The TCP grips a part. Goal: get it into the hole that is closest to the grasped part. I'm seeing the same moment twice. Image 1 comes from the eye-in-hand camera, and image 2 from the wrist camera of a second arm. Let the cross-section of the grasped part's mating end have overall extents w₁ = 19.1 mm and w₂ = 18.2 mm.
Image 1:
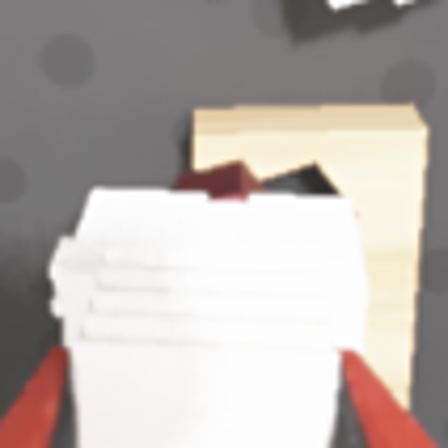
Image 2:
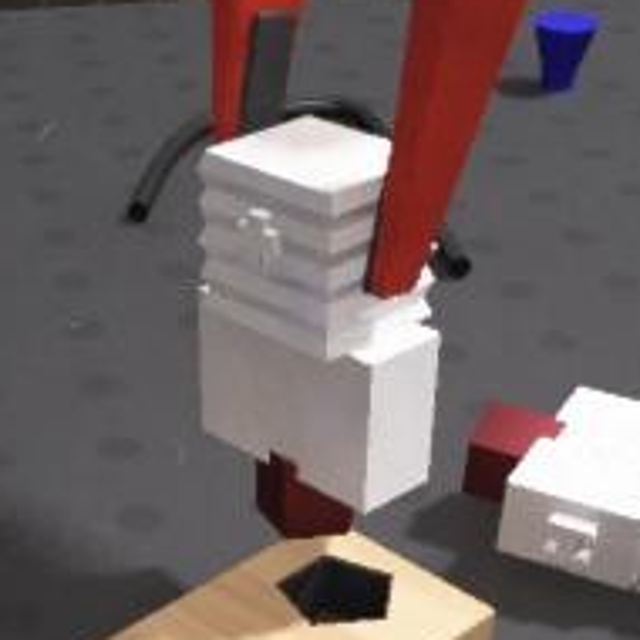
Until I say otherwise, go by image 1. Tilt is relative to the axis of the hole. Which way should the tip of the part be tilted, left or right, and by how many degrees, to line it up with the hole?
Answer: Left, 2.8 degrees
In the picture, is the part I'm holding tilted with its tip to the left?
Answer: No
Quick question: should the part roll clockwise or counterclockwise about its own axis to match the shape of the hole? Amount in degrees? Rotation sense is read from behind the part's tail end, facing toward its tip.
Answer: Counterclockwise, 2.1°
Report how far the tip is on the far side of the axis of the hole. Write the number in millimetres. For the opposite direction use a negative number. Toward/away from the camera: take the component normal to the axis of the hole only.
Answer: -7
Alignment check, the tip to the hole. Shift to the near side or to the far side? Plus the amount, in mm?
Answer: Far side, 7 mm
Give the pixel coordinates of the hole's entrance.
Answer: (295, 216)
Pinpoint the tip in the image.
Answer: (223, 205)
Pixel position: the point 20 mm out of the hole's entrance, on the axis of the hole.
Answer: (305, 270)
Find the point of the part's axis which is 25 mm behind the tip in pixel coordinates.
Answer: (216, 276)
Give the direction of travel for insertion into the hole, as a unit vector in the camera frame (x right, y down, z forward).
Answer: [0.03, -0.40, 0.92]
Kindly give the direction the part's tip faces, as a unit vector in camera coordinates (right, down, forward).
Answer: [0.08, -0.40, 0.91]
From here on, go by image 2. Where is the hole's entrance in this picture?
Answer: (338, 590)
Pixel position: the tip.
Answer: (309, 515)
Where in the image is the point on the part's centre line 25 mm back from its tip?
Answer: (312, 390)
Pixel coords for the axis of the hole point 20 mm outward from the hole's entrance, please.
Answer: (346, 496)
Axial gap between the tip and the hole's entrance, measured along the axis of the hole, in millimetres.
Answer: 7 mm
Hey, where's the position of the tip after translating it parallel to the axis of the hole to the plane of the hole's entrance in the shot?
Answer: (307, 546)
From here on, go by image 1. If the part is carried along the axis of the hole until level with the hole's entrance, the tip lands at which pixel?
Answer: (223, 188)
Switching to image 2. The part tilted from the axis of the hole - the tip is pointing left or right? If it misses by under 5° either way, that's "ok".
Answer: ok
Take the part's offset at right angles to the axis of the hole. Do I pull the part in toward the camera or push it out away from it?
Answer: Pull it in toward the camera, 13 mm.
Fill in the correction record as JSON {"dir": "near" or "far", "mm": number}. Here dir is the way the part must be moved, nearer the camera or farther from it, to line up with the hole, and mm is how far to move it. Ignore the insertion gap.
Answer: {"dir": "near", "mm": 13}
